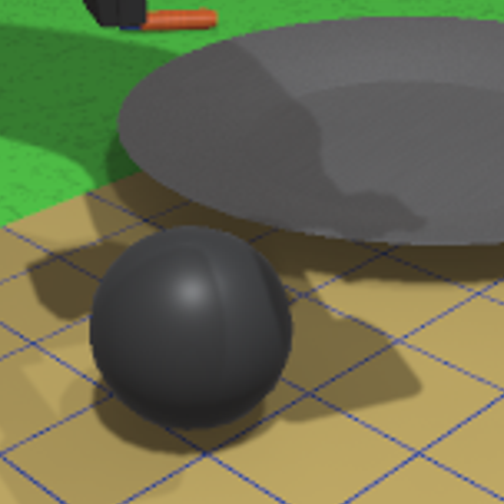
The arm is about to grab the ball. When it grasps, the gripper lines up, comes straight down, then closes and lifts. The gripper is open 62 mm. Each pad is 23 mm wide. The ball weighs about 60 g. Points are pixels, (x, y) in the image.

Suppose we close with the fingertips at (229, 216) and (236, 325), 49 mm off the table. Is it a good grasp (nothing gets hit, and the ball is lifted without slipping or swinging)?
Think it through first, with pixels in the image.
Way in: clear.
The fingers overlap it by 9 mm from their tips.
They meet a corner or a slope.
That's too steep for friction to hold.
Answer: No
